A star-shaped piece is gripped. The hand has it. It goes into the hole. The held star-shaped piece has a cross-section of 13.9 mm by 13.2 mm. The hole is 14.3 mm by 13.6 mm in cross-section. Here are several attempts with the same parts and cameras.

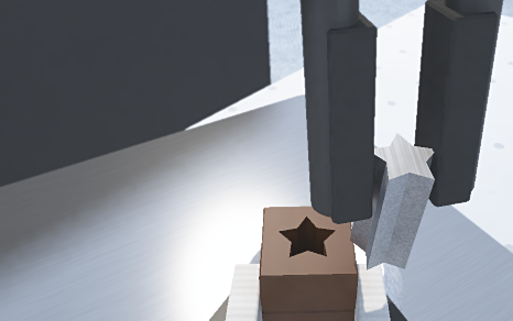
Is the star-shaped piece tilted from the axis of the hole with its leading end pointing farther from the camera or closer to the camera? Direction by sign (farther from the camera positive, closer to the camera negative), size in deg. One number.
6

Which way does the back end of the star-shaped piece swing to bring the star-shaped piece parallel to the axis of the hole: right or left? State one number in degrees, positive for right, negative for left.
-4

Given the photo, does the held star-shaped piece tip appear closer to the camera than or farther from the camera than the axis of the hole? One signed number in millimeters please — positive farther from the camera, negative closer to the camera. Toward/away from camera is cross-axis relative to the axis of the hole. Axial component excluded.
-4.1
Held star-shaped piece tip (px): [381, 247]
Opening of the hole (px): [307, 237]
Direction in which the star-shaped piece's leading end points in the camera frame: [-0.07, 0.74, 0.67]
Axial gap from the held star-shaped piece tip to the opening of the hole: 3.0 mm

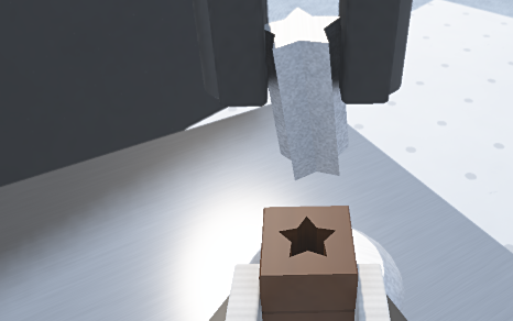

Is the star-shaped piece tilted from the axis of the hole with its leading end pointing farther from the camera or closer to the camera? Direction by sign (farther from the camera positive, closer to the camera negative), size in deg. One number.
5

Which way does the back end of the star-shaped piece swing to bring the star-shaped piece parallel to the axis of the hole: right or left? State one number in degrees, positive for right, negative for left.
6

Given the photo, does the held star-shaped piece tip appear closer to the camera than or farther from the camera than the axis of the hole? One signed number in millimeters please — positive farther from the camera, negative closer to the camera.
-5.7
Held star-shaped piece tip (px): [315, 157]
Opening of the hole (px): [307, 237]
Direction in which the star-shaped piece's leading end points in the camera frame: [0.10, 0.75, 0.65]
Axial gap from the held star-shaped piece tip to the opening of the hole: 28.9 mm

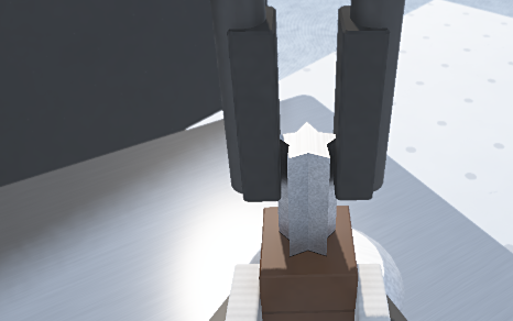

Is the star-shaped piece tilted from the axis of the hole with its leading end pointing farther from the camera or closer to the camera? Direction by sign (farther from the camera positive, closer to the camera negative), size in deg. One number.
0

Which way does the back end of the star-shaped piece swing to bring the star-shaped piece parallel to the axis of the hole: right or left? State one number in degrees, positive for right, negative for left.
0

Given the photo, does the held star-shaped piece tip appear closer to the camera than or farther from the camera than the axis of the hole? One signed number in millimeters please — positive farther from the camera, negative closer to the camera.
0.0
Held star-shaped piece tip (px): [307, 237]
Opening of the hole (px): [307, 237]
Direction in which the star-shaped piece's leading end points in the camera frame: [-0.01, 0.81, 0.58]
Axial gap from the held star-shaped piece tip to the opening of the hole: 0.2 mm

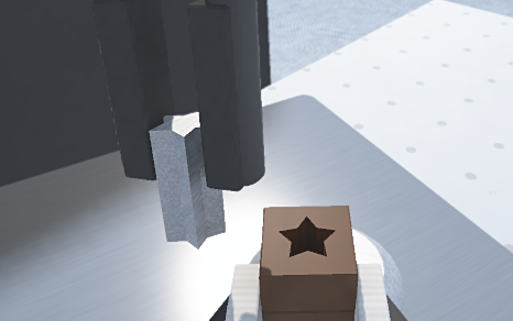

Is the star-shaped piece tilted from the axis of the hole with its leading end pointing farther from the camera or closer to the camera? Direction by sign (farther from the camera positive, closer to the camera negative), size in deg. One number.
-10

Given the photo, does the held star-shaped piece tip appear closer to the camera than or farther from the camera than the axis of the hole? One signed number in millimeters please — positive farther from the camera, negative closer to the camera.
4.9
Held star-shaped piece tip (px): [196, 231]
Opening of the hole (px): [307, 237]
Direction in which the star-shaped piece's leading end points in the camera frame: [0.00, 0.90, 0.44]
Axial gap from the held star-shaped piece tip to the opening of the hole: 1.3 mm
